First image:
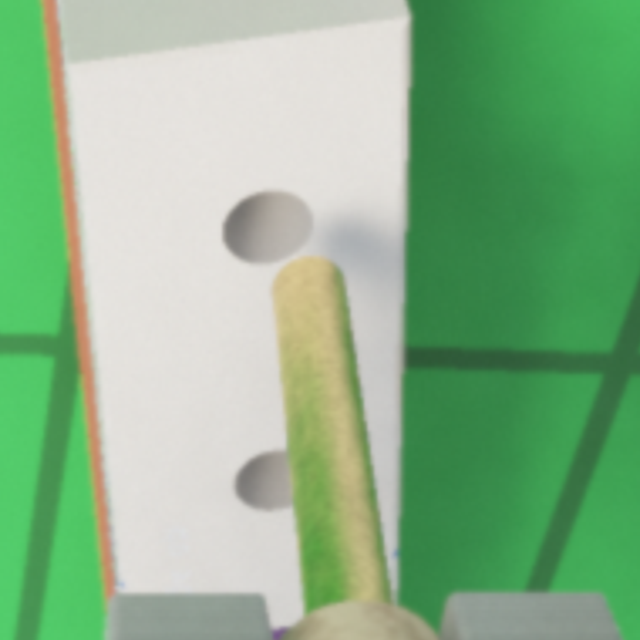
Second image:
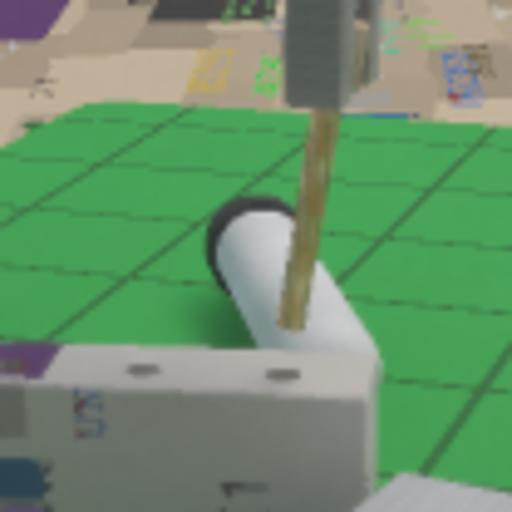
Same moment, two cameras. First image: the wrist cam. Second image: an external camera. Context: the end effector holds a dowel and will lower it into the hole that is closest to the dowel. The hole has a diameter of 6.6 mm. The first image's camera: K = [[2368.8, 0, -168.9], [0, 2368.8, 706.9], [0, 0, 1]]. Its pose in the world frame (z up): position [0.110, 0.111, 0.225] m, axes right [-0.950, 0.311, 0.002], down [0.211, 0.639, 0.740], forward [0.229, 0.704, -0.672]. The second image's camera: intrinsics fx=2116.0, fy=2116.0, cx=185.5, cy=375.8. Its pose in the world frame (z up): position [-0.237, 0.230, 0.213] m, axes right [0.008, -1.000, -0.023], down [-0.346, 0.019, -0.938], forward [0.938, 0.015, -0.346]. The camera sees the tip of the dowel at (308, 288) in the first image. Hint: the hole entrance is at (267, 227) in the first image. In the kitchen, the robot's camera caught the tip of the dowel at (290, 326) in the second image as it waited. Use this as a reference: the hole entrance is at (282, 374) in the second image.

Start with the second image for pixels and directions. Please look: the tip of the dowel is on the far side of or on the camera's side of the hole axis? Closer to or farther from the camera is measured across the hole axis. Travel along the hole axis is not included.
camera's side
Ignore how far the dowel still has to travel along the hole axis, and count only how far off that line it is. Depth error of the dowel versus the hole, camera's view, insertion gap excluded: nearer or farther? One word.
nearer
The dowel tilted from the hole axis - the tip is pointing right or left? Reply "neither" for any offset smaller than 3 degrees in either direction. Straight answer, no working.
left
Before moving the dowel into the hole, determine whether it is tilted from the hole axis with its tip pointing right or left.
left
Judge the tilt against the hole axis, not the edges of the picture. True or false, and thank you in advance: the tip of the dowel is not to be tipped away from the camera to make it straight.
False
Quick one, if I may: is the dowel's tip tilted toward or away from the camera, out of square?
Toward
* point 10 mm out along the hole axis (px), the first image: (285, 315)
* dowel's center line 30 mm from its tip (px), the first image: (339, 540)
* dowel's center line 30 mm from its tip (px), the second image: (318, 157)
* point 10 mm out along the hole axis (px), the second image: (282, 320)
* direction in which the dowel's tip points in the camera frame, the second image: [-0.14, 0.94, 0.30]
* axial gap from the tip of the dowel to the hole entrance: 9.5 mm
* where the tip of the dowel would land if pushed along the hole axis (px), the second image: (290, 378)
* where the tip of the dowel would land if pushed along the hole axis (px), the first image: (290, 205)
